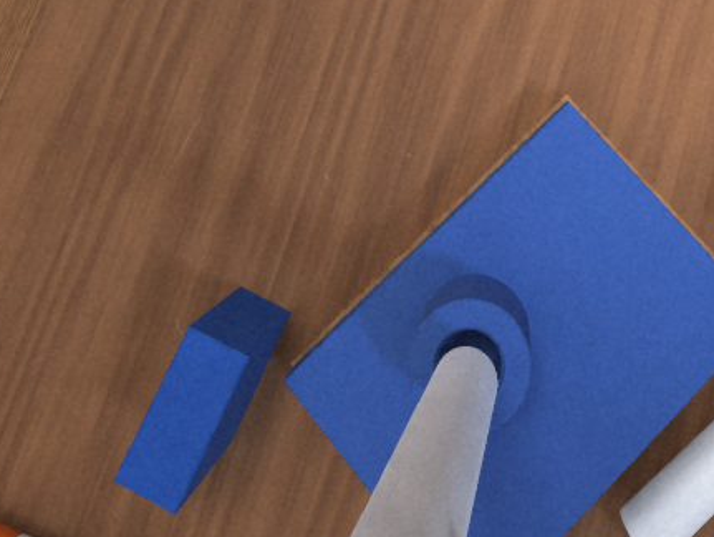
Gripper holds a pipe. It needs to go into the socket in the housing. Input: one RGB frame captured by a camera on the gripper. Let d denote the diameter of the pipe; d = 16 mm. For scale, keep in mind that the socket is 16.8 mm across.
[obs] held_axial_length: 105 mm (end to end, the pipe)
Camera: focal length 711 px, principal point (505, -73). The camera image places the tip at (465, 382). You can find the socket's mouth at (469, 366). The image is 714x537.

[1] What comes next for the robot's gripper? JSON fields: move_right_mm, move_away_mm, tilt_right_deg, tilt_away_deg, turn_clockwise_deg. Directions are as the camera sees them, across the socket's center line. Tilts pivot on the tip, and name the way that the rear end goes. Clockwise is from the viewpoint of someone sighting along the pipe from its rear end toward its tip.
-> {"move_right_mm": 0.2, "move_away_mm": -1.1, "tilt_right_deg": 3, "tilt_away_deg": 5, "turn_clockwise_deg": 0}
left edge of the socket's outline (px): (437, 360)
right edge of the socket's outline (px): (501, 372)
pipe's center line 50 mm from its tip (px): (435, 469)
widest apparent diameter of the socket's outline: 72 px
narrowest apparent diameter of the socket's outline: 64 px
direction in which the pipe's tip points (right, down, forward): [0.06, 0.30, 0.95]
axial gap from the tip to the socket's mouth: 7 mm
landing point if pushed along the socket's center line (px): (467, 371)
